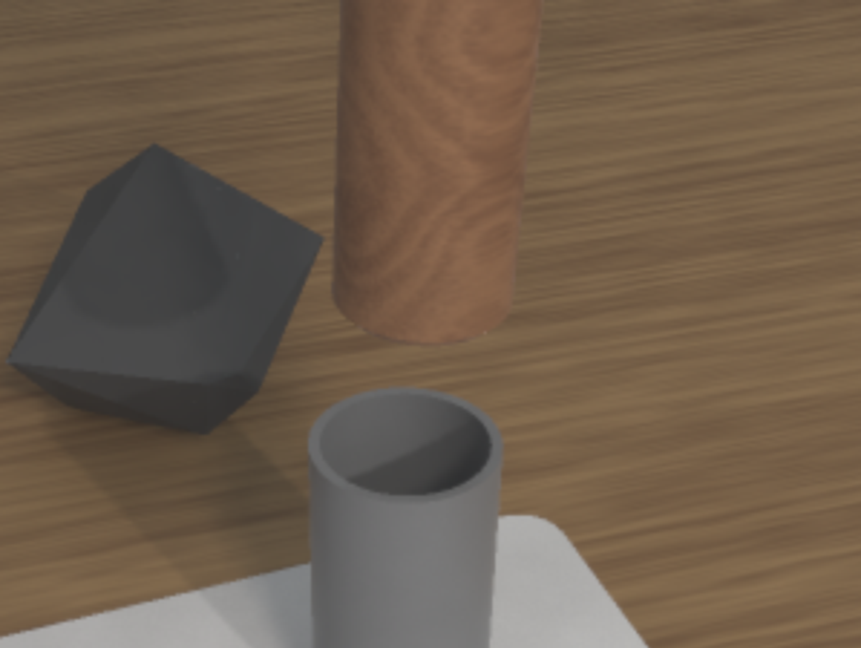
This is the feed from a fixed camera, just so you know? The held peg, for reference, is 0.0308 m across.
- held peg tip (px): (421, 305)
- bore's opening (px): (405, 443)
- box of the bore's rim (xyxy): [319, 393, 491, 495]
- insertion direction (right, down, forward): [-0.03, 0.72, 0.69]
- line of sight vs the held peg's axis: 60 deg
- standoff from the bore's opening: 29 mm
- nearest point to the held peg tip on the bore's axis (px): (408, 305)
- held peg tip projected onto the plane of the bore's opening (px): (417, 443)

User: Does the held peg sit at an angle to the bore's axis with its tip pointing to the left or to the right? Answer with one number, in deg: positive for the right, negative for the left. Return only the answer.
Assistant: -2

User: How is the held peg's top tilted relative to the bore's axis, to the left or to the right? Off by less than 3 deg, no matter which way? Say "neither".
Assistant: neither

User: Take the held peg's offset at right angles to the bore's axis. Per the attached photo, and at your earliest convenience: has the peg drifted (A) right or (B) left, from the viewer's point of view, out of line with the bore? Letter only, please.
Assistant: A

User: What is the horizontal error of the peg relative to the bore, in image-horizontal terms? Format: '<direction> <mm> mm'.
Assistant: right 2 mm

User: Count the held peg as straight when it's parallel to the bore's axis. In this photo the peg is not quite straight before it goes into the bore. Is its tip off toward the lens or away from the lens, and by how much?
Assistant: Toward the lens, 2°
